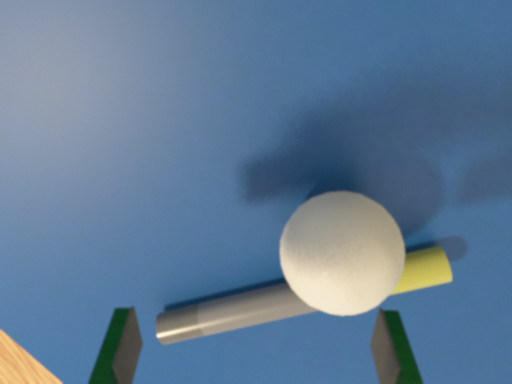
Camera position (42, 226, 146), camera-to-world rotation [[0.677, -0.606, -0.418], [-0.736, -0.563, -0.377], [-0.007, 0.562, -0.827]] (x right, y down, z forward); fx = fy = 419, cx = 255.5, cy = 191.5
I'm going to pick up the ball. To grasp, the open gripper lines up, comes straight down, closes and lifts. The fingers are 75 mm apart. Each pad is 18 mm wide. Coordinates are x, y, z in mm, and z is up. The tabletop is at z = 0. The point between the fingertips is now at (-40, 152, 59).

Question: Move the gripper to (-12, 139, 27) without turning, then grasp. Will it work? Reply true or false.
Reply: true

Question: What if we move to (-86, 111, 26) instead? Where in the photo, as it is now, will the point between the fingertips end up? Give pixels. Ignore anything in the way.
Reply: (254, 352)

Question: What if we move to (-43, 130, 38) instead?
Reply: (293, 308)

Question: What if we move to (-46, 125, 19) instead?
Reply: (293, 281)

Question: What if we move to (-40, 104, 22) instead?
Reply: (337, 304)

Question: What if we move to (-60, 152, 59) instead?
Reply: (216, 353)

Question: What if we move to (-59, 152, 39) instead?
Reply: (222, 306)

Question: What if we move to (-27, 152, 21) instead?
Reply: (279, 227)
